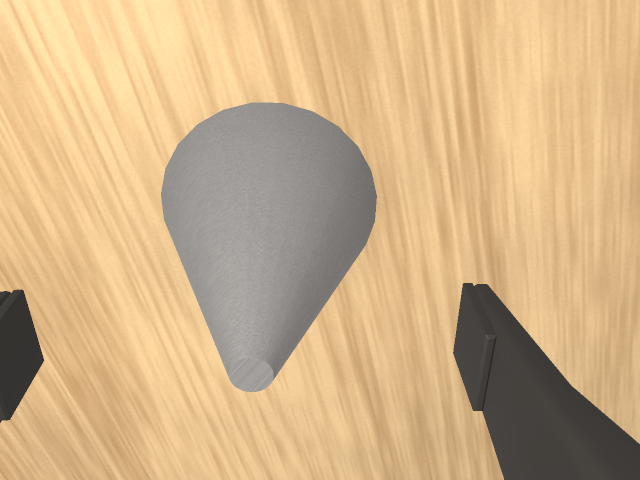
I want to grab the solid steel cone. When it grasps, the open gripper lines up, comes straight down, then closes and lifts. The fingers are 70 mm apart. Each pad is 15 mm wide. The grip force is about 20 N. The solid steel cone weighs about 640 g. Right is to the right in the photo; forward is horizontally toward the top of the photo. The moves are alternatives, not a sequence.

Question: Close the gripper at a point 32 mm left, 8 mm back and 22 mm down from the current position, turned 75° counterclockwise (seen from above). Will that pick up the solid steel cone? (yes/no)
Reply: no

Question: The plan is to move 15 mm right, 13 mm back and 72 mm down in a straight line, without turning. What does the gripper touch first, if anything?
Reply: The solid steel cone
